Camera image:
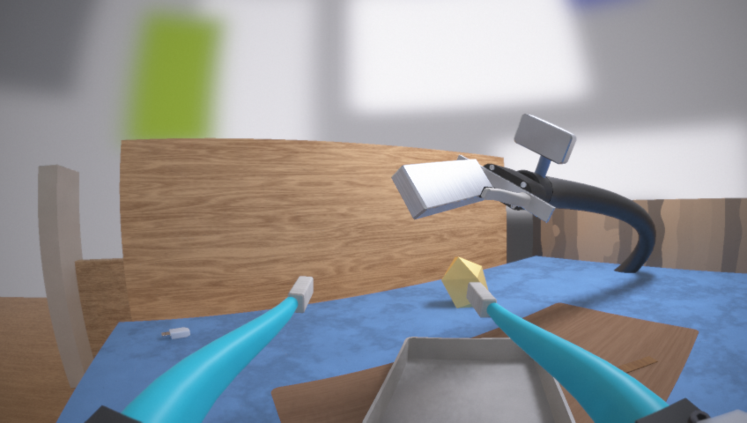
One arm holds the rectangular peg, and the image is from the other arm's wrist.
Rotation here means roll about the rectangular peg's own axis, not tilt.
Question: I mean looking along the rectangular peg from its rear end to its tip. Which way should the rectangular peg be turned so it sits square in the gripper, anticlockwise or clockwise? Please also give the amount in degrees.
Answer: clockwise, 30°
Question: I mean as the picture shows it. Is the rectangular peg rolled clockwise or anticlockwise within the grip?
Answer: clockwise
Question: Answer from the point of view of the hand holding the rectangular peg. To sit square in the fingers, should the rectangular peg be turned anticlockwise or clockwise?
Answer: clockwise
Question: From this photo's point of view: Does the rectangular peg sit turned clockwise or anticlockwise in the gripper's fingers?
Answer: clockwise
